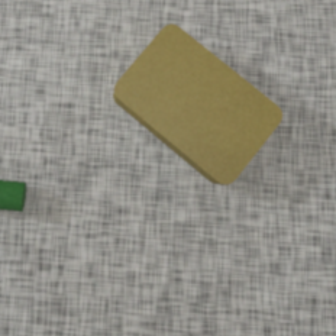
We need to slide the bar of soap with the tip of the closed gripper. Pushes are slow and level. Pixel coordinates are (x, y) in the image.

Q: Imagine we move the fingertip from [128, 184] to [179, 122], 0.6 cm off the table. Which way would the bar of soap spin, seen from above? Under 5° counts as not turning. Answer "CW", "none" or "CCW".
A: none
